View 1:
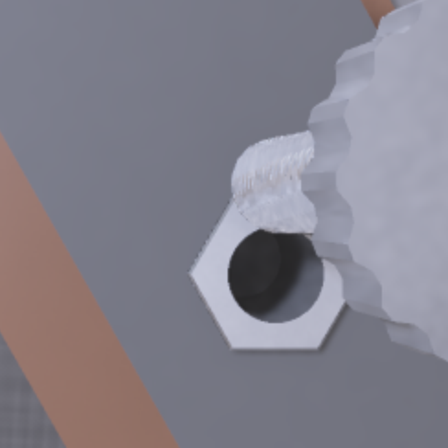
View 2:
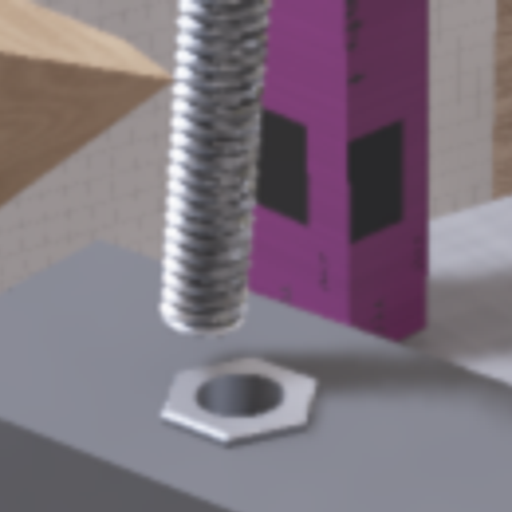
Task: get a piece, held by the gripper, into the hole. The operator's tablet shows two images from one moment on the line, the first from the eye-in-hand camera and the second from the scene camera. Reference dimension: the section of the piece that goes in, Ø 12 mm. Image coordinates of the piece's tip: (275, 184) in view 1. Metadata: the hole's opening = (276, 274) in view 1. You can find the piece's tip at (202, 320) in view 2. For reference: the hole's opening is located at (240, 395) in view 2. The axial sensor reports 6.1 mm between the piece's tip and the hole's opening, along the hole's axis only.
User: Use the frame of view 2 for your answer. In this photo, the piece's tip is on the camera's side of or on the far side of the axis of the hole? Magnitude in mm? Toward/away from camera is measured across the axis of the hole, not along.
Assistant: Far side, 10.6 mm

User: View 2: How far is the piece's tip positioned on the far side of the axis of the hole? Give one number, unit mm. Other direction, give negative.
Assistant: +10.6

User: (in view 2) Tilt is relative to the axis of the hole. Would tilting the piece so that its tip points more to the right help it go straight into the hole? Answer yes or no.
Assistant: yes

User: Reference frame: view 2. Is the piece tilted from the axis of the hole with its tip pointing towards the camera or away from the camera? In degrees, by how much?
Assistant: Towards, 2°

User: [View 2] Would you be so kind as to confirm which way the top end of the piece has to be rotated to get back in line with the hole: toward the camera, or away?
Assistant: Toward

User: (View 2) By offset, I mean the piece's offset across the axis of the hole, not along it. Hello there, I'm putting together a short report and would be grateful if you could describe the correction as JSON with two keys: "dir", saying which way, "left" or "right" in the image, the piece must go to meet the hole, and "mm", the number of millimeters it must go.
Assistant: {"dir": "right", "mm": 4.7}

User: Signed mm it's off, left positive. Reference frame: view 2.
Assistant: 4.7 mm
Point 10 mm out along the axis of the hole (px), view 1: (285, 279)
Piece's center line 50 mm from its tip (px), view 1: (410, 179)
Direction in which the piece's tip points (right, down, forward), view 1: [-0.20, 0.00, 0.98]
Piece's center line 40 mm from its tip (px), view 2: (223, 36)
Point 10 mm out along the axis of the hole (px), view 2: (237, 329)
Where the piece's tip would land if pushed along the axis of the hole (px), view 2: (204, 359)
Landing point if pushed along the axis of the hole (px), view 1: (270, 185)
